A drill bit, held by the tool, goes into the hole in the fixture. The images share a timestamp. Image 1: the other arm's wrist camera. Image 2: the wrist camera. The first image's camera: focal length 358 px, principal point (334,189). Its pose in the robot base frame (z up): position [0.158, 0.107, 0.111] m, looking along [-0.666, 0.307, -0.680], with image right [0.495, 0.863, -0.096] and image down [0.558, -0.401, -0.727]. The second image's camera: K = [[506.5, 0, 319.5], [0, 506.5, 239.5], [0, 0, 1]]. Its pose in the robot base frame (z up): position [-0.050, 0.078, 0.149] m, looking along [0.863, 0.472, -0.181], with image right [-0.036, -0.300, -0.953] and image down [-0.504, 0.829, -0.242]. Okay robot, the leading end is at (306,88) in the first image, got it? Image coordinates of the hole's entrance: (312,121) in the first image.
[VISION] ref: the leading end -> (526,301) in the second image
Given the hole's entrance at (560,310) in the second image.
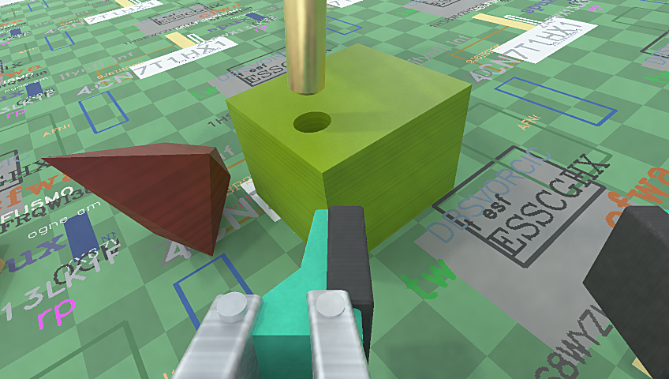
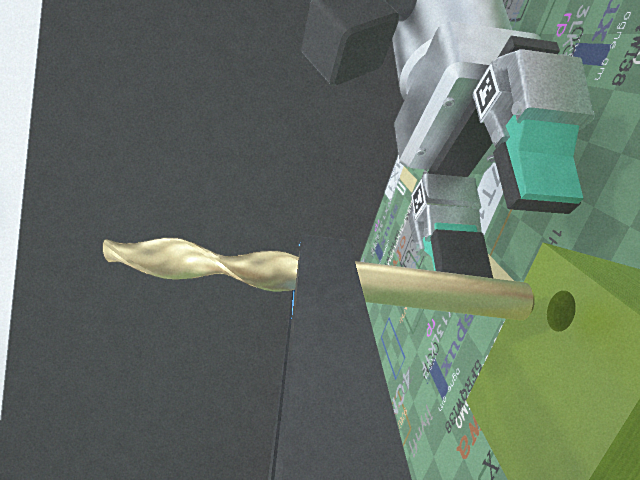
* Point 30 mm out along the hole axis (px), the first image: (296,24)
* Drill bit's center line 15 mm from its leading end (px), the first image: (305,36)
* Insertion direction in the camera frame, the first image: [0.10, 0.73, 0.68]
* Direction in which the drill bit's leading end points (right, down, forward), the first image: [-0.04, 0.77, 0.64]
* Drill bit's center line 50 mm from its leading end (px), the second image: (357,281)
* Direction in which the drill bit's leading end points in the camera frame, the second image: [0.99, 0.13, 0.10]
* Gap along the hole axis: 11.6 mm
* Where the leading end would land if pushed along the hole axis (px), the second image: (560,310)
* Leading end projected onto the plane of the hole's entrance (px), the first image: (311,121)

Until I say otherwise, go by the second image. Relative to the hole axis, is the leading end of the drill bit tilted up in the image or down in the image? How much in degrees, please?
Up, 7 deg

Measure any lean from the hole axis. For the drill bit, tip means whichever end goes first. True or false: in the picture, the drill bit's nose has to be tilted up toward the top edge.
False

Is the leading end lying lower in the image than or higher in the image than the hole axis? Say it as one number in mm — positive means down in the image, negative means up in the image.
-0.1

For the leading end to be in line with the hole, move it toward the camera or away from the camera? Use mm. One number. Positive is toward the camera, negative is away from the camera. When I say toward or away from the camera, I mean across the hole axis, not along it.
-0.1

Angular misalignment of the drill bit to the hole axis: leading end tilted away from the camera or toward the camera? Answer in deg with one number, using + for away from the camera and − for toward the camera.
-5

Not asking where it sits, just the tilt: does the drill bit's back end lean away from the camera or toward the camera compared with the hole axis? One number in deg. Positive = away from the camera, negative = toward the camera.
5
